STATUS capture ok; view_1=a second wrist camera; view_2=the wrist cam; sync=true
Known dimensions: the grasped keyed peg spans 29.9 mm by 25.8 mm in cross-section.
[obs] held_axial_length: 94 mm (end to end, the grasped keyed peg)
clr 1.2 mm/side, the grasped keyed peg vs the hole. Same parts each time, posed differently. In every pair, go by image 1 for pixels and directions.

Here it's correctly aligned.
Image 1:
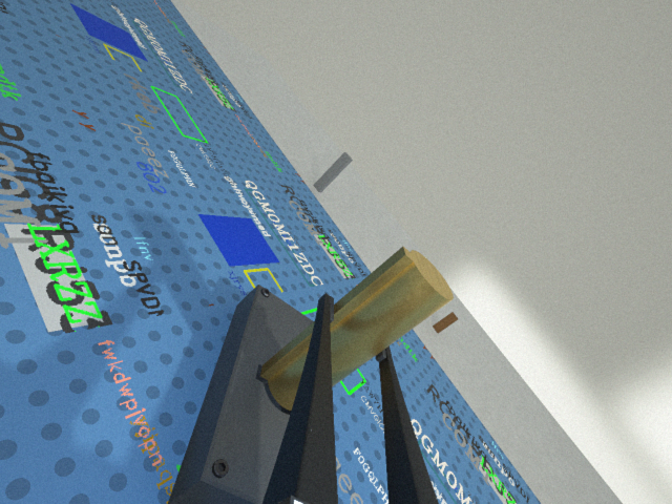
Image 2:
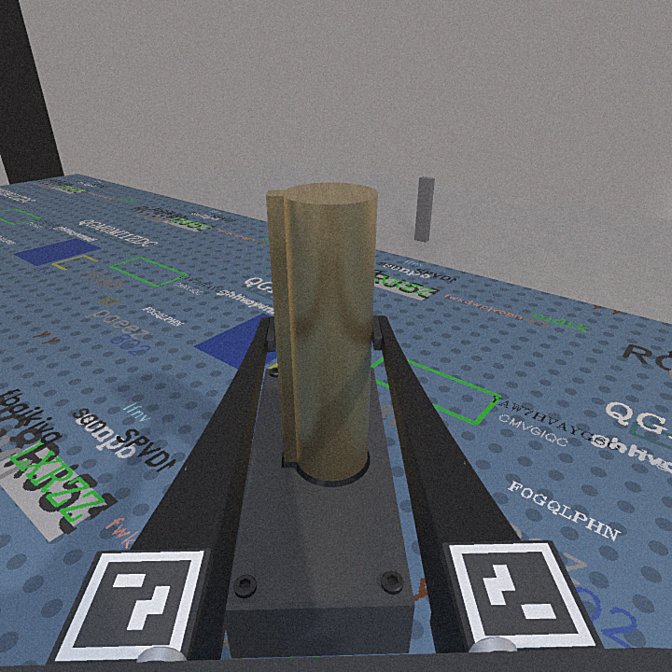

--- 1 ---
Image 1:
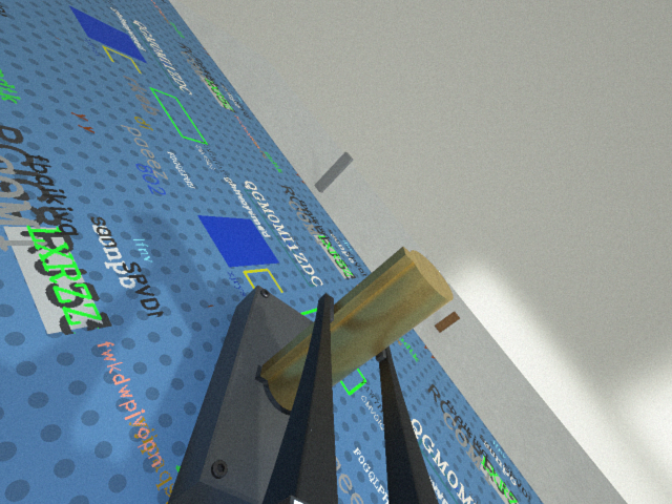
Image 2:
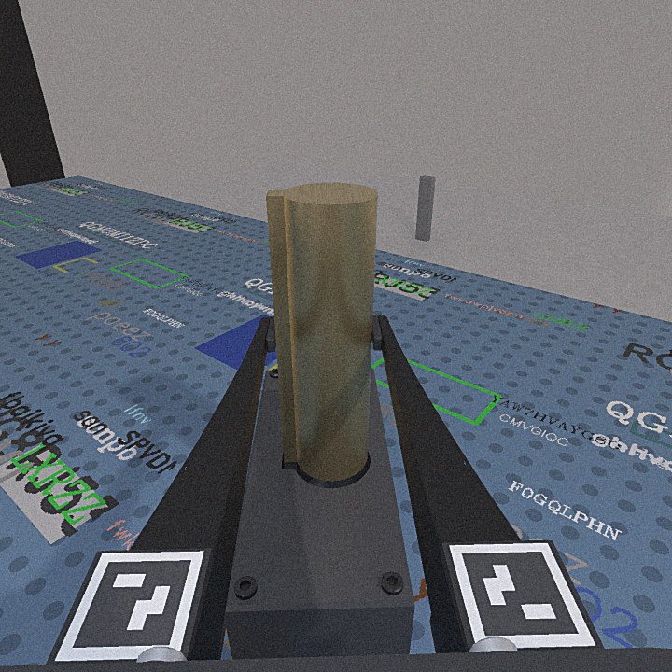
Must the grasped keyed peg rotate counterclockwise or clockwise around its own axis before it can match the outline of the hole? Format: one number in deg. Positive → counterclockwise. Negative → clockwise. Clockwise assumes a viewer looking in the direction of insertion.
0

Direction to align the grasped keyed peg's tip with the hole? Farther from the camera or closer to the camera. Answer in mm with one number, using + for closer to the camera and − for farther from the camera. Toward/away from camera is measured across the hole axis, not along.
0.0
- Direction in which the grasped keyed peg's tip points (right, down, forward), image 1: [-0.68, 0.63, 0.38]

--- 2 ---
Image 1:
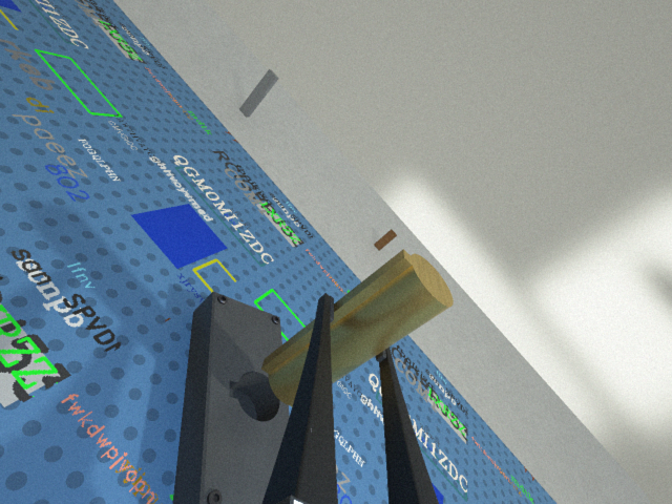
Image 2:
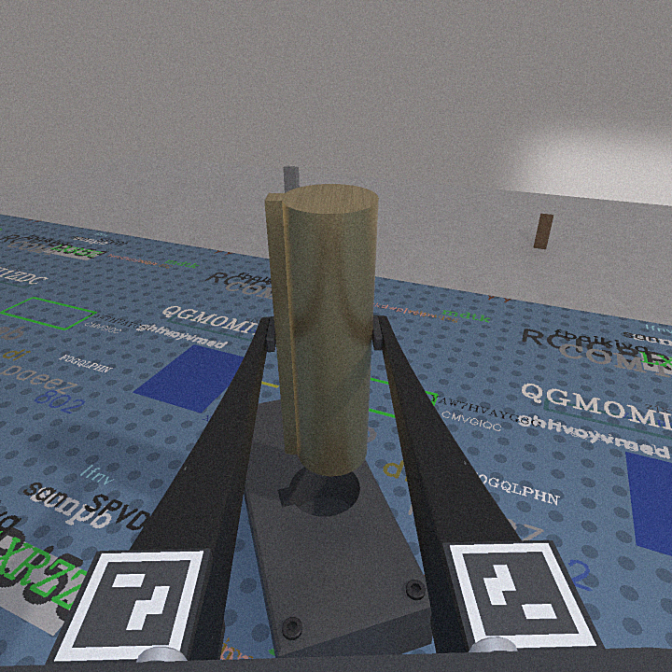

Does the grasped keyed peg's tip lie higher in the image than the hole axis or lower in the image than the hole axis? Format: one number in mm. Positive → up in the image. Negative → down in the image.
-3.6

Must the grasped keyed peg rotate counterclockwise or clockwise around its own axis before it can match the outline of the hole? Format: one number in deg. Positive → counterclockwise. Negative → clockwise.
+20
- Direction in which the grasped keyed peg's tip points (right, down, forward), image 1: [-0.68, 0.59, 0.44]

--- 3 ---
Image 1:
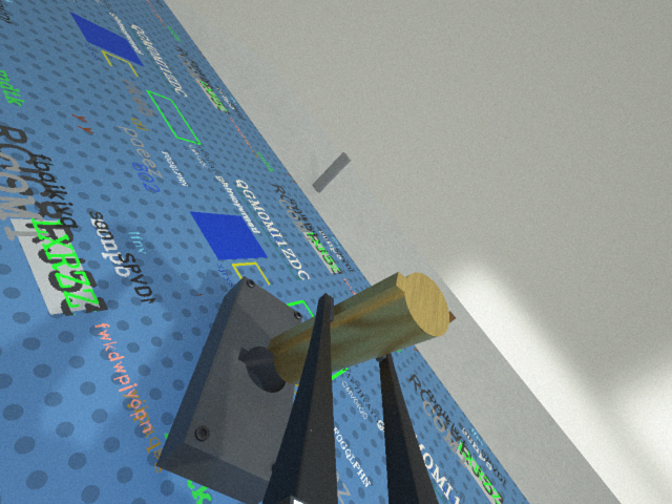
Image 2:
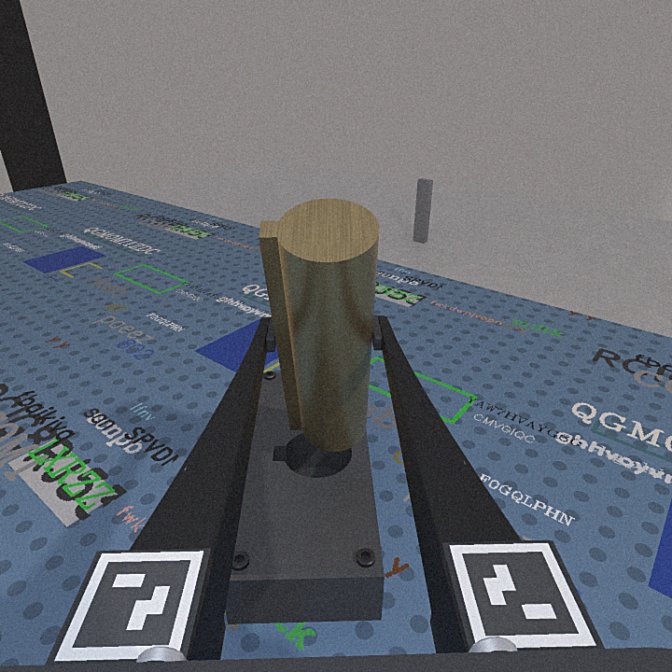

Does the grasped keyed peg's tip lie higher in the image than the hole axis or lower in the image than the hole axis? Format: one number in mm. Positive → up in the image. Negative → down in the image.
-5.8

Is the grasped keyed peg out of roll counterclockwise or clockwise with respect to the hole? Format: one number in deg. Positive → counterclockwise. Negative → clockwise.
-2

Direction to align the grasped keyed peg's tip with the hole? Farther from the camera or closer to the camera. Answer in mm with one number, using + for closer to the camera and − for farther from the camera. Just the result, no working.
+3.2
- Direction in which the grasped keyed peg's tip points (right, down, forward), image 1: [-0.62, 0.42, 0.66]
